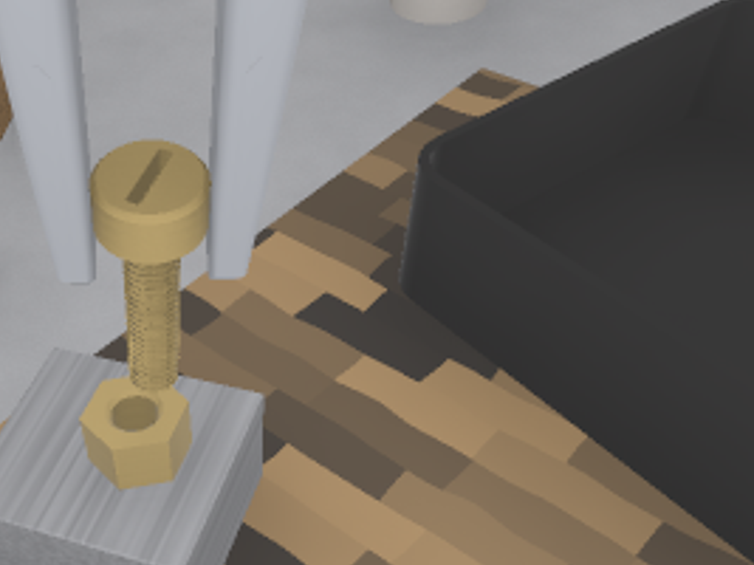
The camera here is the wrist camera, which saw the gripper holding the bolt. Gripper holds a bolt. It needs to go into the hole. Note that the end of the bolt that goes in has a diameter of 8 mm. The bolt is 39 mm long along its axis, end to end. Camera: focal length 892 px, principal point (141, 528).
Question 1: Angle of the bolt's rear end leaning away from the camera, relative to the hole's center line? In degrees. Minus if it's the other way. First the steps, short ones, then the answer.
Bottom at (153, 375)
30 mm back along its center line: (151, 230)
If it were straight, that would be at (133, 215)
The difference has a component of 16.5 px nearer to the camera
At about 4.58 px/mm, that's 16.5 / 4.58 = 3.6 mm
Its rear end leans asin(3.6 / 30) = 7° that way, so its bottom points further from the camera
Final answer: -7
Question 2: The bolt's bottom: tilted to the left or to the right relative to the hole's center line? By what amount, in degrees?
4° left
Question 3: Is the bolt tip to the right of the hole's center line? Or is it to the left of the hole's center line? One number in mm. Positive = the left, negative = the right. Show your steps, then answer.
Bottom at (153, 375), hole at (134, 409)
Gap along the axis ≈ 8.9 mm
Pushed straight in, it lands at (158, 413)
Its miss has a component of 23.9 px to the right
Scale that way ≈ 5.88 px/mm
Offset = 23.9 / 5.88 = 4.1 mm
Final answer: -4.1
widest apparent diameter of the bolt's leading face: 47 px
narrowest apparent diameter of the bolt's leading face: 37 px
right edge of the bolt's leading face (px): (177, 373)
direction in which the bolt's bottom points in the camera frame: [0.02, 0.49, 0.87]
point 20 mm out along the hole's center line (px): (119, 319)
